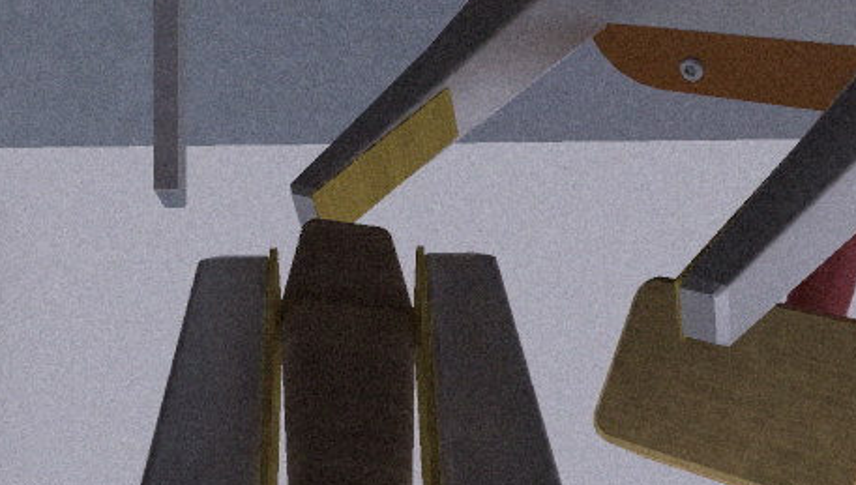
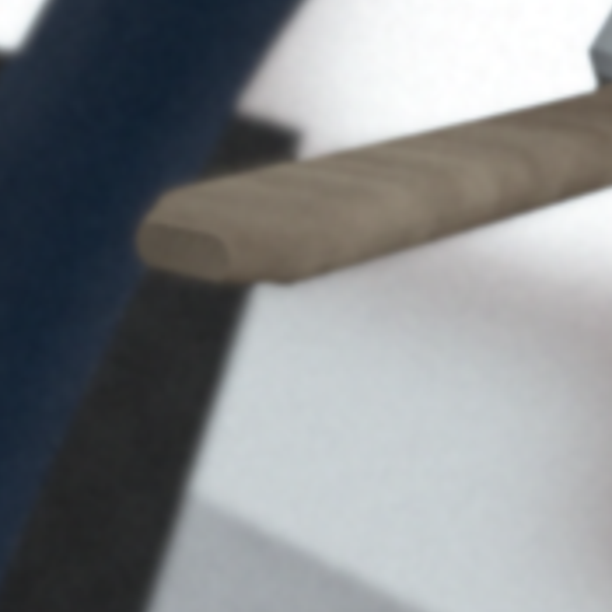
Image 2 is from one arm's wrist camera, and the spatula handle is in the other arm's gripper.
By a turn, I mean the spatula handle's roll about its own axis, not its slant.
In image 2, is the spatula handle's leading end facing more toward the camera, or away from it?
Toward

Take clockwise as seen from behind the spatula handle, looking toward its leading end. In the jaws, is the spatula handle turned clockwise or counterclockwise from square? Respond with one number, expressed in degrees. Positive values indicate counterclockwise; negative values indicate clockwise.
-8.7

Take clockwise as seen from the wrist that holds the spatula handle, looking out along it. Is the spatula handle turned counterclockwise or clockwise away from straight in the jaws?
Clockwise

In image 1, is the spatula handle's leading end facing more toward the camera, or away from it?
Away
